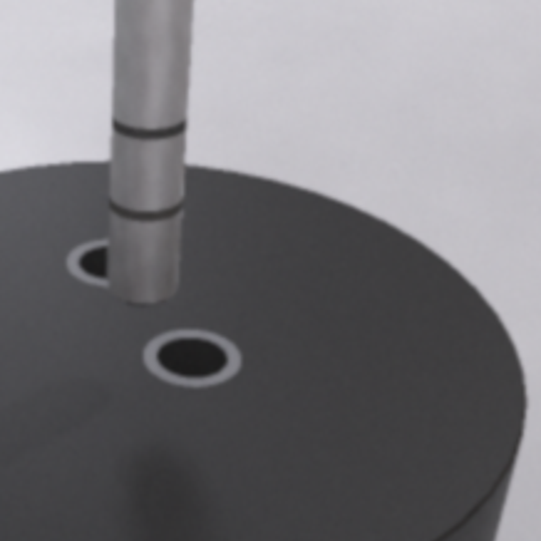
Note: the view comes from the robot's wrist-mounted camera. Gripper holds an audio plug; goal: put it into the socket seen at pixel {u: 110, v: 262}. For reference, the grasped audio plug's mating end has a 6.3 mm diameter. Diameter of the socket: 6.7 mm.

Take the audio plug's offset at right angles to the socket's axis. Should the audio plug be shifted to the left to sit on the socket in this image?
Yes
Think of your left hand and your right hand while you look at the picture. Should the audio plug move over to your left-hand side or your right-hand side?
It should move over to the left-hand side.
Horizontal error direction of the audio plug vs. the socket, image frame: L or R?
R
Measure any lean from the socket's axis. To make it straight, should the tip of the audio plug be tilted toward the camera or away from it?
The tip should be tilted 3° away from the camera.
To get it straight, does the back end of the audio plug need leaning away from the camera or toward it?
Toward the camera
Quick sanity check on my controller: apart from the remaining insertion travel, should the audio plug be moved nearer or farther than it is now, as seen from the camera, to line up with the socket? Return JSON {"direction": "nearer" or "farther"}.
{"direction": "farther"}
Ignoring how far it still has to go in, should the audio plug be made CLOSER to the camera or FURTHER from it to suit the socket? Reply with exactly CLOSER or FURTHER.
FURTHER
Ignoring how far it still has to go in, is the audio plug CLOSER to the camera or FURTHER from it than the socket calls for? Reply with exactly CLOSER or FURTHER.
CLOSER
